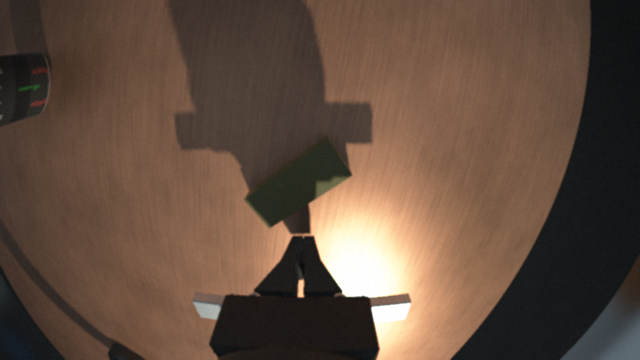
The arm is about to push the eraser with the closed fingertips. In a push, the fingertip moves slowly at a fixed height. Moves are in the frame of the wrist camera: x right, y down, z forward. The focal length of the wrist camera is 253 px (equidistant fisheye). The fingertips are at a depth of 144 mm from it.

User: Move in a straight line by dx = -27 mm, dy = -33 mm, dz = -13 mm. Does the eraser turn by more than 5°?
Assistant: Yes
